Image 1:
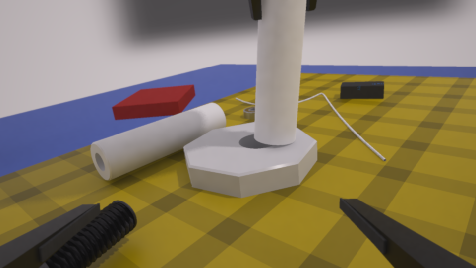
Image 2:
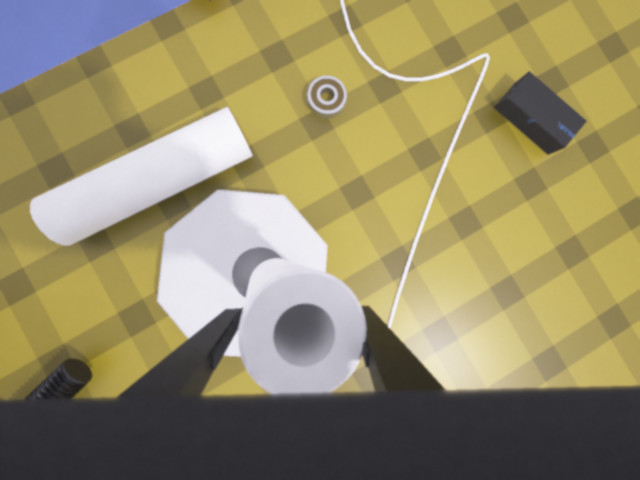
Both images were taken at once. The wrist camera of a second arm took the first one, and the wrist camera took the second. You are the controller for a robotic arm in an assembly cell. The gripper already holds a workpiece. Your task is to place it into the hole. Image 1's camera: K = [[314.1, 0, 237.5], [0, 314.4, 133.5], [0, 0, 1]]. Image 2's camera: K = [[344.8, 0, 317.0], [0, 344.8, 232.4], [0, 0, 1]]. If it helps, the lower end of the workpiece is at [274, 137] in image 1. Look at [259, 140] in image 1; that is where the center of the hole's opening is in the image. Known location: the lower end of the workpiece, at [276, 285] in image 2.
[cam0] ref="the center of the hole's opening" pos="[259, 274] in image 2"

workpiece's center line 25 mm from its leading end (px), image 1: [276, 108]
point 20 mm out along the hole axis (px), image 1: [257, 117]
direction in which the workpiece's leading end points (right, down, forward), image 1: [-0.02, 0.95, 0.32]
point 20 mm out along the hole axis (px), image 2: [255, 275]
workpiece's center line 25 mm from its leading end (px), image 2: [279, 289]
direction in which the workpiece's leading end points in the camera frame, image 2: [-0.17, 0.05, 0.98]
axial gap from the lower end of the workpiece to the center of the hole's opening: 2.2 mm
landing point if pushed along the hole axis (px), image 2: [276, 285]
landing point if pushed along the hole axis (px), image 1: [274, 140]
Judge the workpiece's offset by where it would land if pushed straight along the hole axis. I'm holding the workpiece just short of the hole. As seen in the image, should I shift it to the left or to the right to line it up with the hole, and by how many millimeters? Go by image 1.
To the left, 12.7 mm
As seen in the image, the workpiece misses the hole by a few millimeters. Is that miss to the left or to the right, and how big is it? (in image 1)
To the right, 12.7 mm
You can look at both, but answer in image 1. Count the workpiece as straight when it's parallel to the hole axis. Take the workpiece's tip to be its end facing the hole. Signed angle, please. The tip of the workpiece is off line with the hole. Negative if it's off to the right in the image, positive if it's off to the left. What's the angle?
7°
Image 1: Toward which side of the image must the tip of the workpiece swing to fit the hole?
Right
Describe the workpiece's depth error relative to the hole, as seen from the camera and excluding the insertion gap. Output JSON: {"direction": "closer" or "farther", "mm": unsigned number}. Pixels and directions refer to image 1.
{"direction": "closer", "mm": 2.2}
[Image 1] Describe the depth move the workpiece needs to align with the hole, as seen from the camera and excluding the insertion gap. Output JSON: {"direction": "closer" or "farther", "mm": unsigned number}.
{"direction": "farther", "mm": 2.2}
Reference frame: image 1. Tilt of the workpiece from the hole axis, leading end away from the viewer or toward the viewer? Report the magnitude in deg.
1° toward
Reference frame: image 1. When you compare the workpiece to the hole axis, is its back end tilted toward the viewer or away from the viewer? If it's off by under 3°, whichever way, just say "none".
none
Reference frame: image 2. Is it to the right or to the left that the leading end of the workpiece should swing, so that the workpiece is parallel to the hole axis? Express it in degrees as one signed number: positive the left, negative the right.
-7
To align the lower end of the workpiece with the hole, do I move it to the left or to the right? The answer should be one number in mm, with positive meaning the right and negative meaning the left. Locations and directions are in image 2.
-10.9
